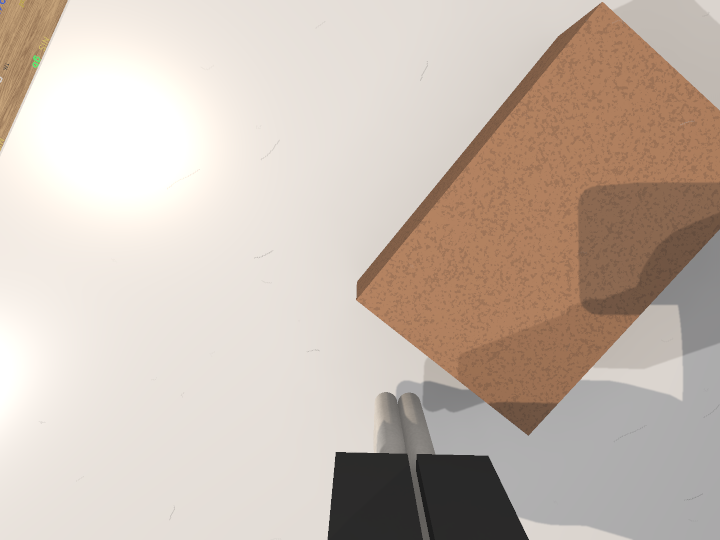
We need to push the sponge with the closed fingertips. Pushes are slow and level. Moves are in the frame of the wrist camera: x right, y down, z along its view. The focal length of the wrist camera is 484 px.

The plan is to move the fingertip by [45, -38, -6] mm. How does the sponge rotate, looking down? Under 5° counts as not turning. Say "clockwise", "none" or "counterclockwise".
counterclockwise

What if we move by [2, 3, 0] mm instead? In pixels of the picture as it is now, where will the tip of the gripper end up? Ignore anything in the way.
[401, 430]

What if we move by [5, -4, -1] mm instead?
[411, 410]

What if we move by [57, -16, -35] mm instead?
[618, 404]

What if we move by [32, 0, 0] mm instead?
[491, 420]

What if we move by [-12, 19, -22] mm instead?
[360, 511]

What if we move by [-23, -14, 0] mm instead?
[329, 380]
